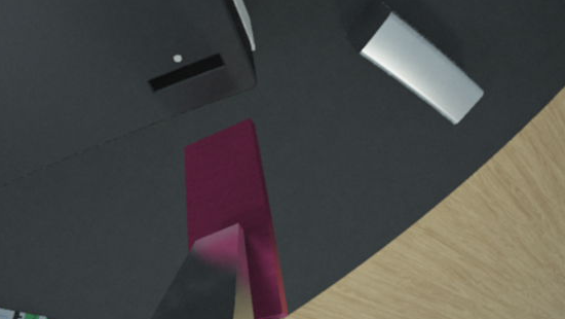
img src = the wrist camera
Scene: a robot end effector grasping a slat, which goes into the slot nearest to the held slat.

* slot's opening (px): [185, 73]
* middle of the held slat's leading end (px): [218, 135]
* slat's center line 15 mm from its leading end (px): [223, 178]
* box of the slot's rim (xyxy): [148, 54, 224, 92]
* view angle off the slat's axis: 48°
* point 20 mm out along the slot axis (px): [179, 110]
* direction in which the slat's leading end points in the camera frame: [-0.10, -0.81, 0.58]
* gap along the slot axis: 8.2 mm
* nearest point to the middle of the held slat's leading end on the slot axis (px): [183, 87]
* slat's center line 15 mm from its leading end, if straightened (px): [218, 169]
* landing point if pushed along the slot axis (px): [219, 119]
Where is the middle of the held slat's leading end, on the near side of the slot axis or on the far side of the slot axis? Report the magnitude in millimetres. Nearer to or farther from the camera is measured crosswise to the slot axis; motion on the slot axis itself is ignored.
14.3 mm to the far side
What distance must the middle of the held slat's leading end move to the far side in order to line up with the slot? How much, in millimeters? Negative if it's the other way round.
-14.3
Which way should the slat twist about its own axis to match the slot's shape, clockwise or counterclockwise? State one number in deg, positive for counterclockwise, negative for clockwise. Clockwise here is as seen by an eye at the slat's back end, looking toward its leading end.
-8
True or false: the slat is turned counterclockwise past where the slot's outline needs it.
True
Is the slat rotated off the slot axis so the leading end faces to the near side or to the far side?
near side
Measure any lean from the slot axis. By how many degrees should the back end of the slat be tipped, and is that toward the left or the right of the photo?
6°, toward the left.
